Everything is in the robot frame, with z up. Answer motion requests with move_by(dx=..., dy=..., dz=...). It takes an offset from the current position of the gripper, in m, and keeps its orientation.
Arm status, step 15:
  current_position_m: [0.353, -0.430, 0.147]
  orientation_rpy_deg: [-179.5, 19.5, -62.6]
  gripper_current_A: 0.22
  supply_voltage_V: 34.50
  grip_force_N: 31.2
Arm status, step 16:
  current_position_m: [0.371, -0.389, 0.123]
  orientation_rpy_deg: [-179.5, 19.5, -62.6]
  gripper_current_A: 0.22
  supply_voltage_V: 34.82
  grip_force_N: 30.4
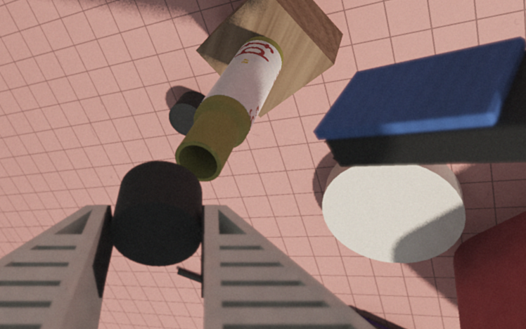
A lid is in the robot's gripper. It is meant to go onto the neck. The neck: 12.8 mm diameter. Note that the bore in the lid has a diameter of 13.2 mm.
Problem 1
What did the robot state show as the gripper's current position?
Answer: [0.371, -0.389, 0.123]

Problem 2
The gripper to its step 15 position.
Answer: move_by(dx=-0.018, dy=-0.041, dz=0.024)

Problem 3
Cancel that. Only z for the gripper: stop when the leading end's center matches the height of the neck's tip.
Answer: move_by(dx=0.000, dy=0.000, dz=-0.018)
